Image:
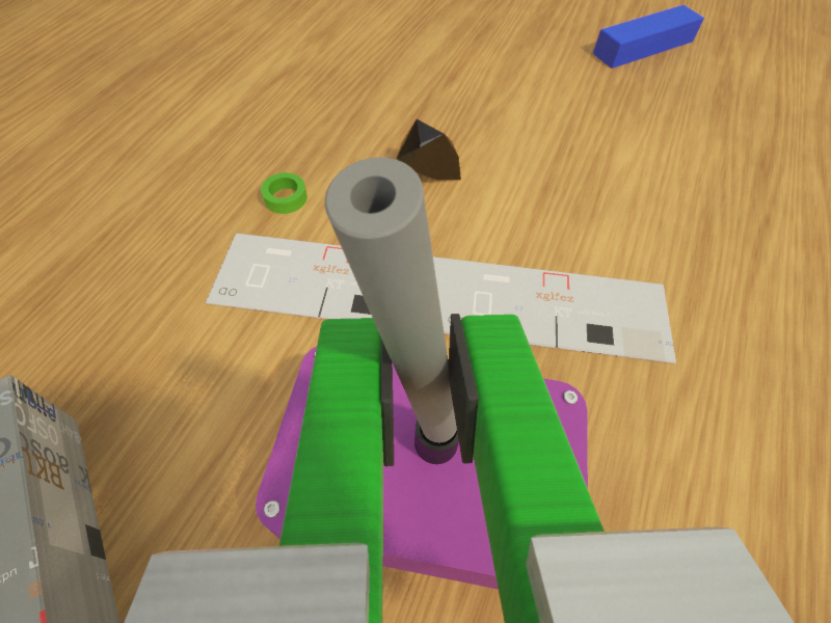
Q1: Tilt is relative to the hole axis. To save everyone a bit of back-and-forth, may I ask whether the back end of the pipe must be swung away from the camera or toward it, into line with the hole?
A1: Away

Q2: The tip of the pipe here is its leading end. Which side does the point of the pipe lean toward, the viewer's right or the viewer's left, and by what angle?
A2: The viewer's right, 6°
